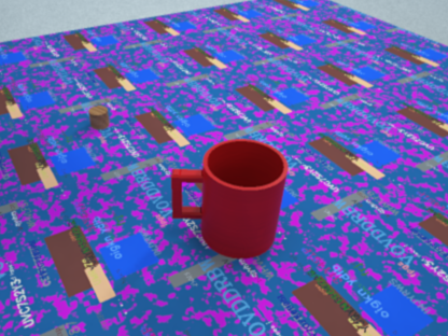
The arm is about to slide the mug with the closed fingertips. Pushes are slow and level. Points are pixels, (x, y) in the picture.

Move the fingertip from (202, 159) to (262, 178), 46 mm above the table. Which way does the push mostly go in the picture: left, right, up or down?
right

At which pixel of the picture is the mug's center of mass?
(234, 203)

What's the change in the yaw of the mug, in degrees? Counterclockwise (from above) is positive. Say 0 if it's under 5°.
-34
